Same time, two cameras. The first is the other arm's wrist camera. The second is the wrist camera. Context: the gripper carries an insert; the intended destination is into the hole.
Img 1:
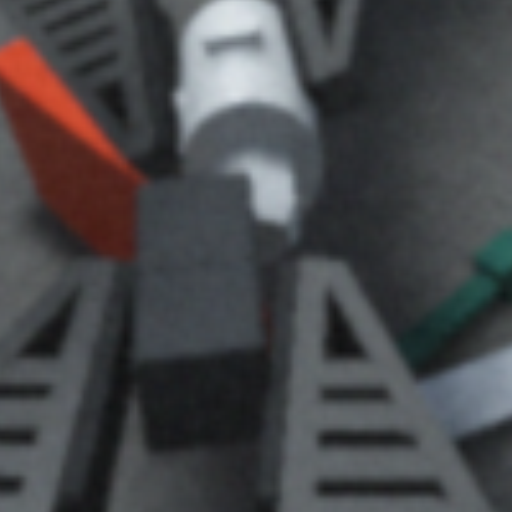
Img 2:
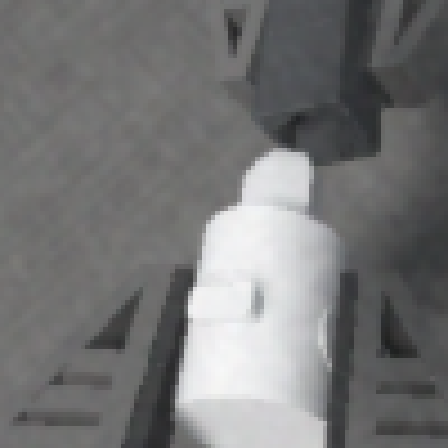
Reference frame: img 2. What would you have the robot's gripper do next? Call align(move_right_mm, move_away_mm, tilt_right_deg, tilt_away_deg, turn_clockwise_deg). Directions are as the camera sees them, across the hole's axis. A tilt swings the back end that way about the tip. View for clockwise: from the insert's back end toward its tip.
align(3.6, -7.5, 0, 0, -6)
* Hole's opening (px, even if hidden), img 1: (199, 220)
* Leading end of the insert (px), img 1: (259, 241)
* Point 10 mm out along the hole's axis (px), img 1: (197, 162)
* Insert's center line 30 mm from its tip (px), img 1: (246, 87)
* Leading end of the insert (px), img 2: (287, 164)
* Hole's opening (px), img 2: (316, 137)
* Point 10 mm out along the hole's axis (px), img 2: (310, 202)
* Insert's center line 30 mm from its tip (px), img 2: (261, 377)
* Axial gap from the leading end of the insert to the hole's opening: 0.2 mm
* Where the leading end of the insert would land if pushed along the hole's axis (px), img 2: (287, 163)
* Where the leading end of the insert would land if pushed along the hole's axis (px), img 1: (259, 242)
